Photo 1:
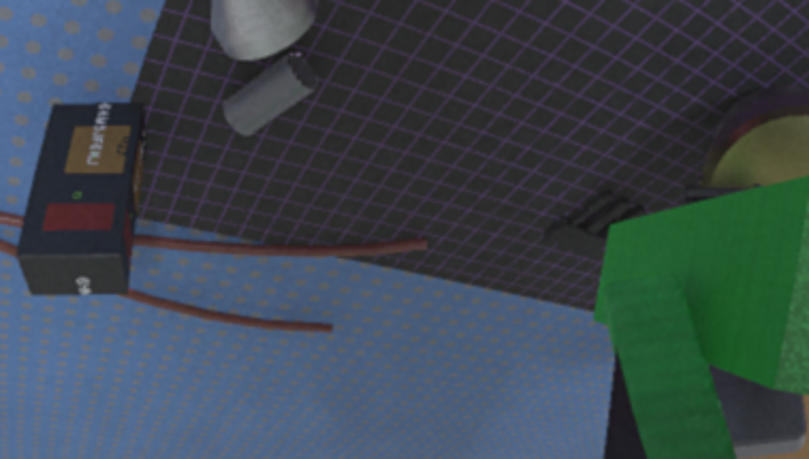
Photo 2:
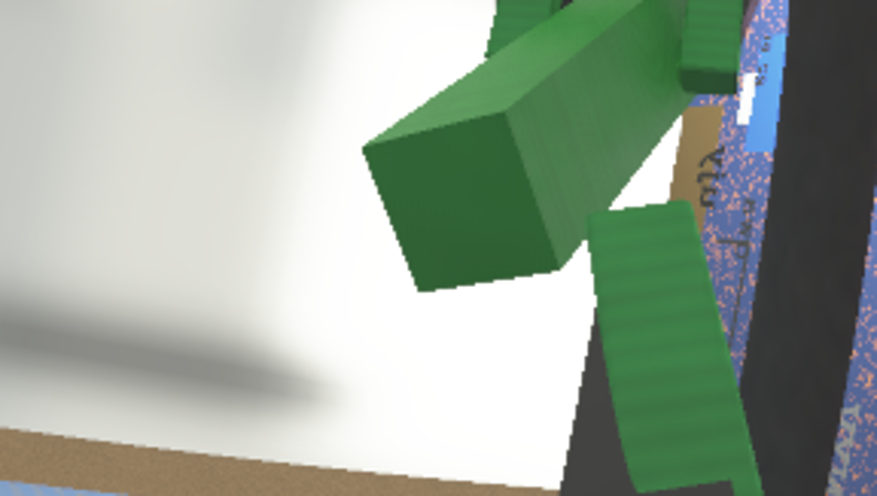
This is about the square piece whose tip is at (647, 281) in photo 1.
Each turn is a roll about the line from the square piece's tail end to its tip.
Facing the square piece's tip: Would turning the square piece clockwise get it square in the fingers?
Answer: yes

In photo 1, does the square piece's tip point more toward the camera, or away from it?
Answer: away
